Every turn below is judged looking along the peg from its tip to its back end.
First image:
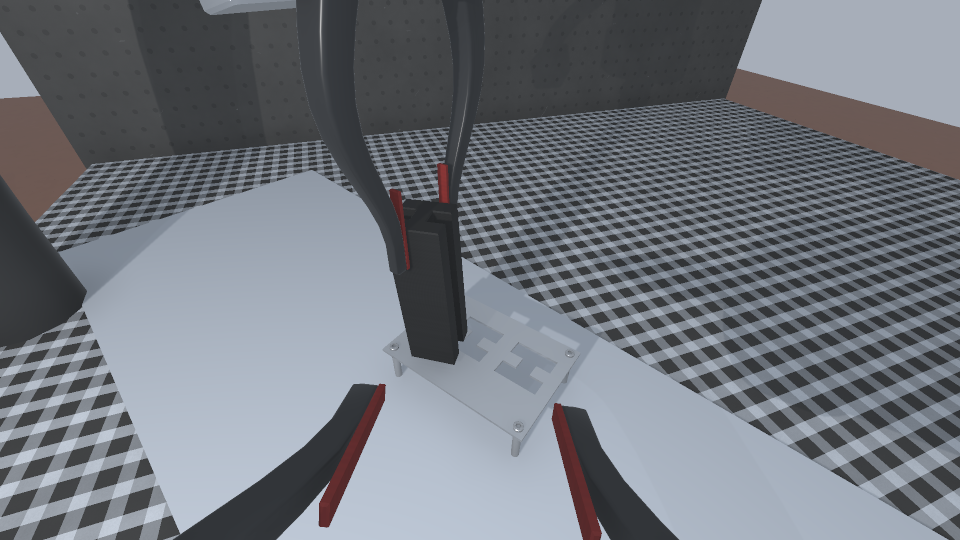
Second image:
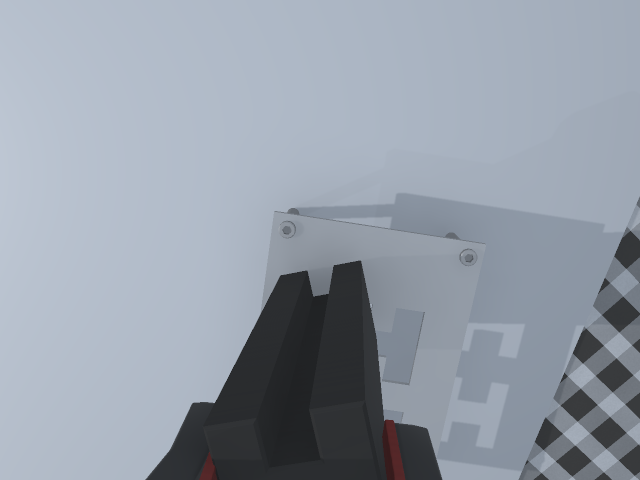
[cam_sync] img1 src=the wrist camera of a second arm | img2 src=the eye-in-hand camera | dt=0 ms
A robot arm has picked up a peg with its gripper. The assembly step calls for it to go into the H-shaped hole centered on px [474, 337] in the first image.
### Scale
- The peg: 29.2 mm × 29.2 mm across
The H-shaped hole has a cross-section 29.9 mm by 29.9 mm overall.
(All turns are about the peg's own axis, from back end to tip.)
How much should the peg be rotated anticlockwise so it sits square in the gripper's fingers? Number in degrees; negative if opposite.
18.3
